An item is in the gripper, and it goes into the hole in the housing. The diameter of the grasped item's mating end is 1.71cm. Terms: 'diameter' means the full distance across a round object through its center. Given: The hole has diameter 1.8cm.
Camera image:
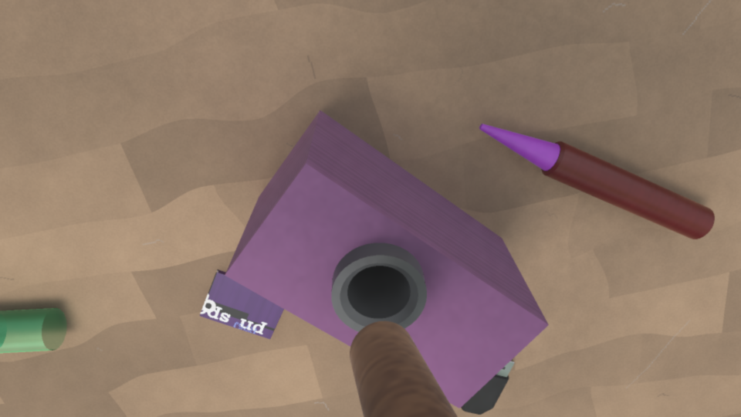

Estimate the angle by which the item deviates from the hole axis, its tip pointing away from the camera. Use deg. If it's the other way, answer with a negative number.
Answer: 17

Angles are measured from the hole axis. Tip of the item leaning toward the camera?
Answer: No

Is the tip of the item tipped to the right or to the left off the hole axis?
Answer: Left

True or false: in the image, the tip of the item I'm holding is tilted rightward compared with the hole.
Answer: False

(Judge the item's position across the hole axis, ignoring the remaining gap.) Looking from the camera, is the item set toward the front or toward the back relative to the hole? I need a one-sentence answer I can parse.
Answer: It is set toward the back.

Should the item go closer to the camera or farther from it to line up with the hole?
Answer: Closer
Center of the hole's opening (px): (379, 296)
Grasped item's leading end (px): (382, 352)
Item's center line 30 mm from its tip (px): (405, 410)
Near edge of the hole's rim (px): (377, 269)
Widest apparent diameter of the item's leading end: 66 px
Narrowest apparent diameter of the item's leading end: 61 px
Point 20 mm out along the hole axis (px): (382, 343)
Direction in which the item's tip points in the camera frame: [-0.14, -0.12, 0.98]

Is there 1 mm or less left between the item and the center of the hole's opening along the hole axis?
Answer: No
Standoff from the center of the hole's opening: 14.9 mm
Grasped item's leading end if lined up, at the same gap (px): (381, 330)
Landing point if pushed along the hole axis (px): (379, 317)
